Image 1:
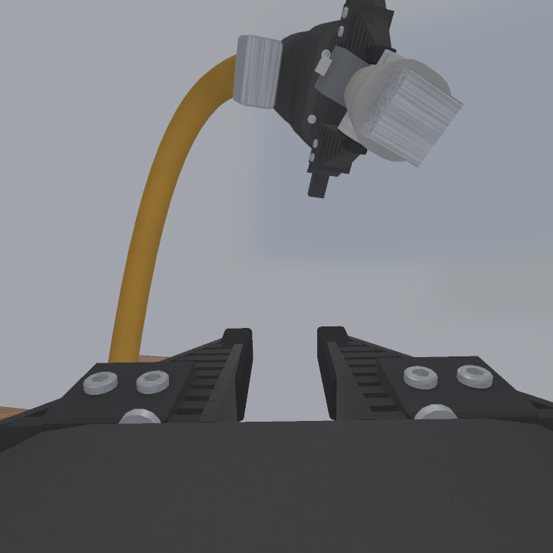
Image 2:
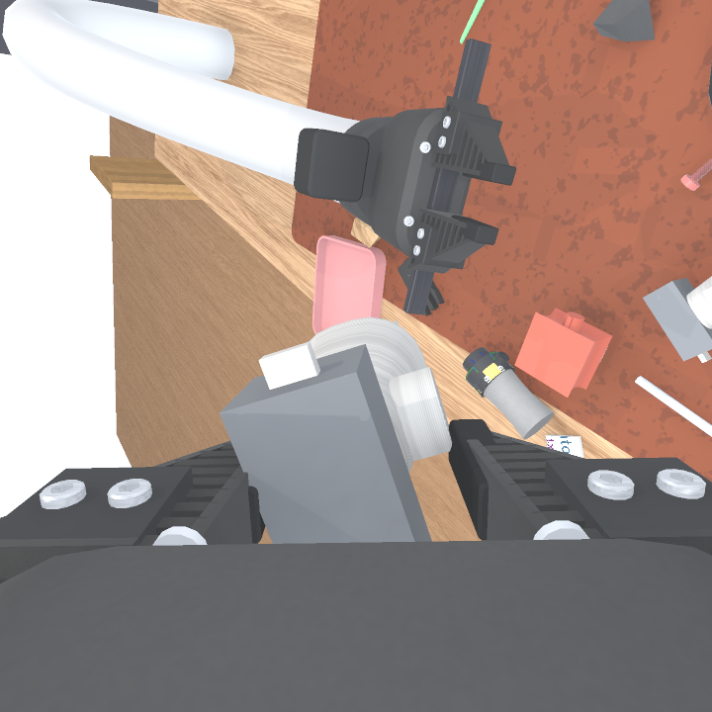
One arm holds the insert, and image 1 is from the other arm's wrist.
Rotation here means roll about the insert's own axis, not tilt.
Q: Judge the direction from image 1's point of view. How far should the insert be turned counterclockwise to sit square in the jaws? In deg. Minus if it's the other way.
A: 17.0
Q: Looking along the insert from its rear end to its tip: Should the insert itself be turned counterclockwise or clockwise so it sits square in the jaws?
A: Clockwise
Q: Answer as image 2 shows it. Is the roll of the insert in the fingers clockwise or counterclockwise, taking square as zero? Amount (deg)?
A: Counterclockwise, 17.0°
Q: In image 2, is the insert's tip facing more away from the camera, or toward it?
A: Away
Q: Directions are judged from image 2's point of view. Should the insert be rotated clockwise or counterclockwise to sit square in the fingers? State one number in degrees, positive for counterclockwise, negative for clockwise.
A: -17.0
